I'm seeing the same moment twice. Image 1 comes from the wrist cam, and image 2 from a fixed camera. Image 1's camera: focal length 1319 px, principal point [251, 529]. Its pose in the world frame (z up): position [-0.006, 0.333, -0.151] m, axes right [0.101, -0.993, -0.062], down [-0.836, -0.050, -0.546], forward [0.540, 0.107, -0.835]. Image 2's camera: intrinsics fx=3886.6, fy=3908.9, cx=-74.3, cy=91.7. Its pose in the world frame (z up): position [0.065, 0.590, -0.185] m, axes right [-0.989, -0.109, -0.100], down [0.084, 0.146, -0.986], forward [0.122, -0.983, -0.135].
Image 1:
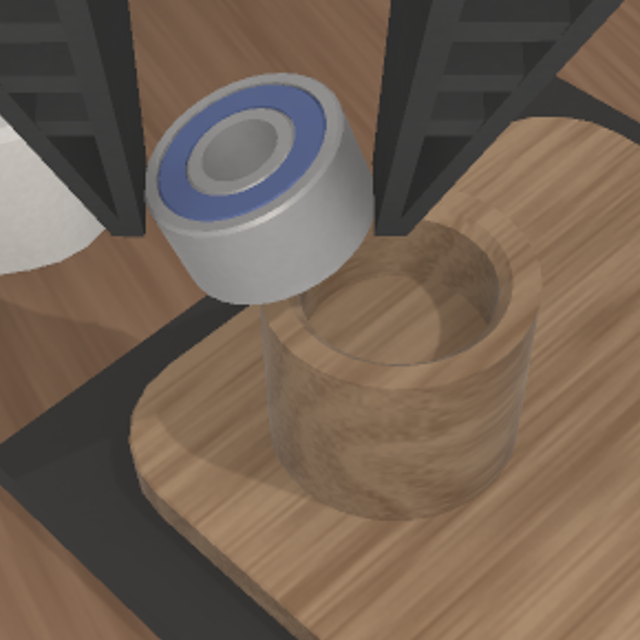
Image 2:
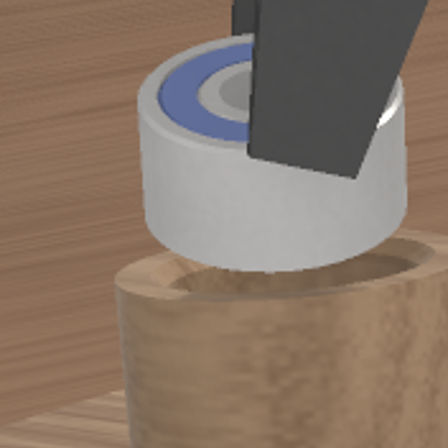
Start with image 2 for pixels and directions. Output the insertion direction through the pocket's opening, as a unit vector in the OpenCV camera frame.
[0.10, 0.99, 0.13]
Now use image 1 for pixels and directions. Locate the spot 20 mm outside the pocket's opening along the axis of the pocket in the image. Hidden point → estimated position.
[407, 83]
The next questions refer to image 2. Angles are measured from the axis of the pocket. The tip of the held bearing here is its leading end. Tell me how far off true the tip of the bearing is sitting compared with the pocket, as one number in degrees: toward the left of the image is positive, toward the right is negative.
2°
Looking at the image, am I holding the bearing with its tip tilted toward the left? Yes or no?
Yes
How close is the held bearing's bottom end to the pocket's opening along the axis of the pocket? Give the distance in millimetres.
5.7 mm
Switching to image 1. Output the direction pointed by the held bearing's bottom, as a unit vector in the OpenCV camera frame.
[0.38, 0.49, 0.78]
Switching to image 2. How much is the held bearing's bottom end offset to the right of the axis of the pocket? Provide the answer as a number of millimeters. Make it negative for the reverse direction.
-0.7
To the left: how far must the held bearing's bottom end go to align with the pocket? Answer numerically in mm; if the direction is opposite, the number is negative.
-0.7
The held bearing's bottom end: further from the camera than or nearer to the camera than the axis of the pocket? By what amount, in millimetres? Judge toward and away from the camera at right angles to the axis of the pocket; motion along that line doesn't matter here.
Nearer, 10.0 mm
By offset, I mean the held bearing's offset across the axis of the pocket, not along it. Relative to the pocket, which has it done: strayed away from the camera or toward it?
toward
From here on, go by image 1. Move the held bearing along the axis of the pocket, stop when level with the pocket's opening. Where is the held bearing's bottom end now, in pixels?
[282, 272]
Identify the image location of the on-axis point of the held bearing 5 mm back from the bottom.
[255, 180]
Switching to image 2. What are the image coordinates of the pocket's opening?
[291, 263]
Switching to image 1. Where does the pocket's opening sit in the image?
[399, 279]
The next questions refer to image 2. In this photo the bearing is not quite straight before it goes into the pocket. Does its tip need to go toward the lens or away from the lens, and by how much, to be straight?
Toward the lens, 19°
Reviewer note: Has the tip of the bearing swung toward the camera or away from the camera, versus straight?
The tip has swung 19° away from the camera.
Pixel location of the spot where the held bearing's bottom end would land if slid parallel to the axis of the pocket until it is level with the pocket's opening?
[283, 293]
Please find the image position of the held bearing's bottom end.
[275, 206]
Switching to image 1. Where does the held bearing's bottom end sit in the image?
[279, 223]
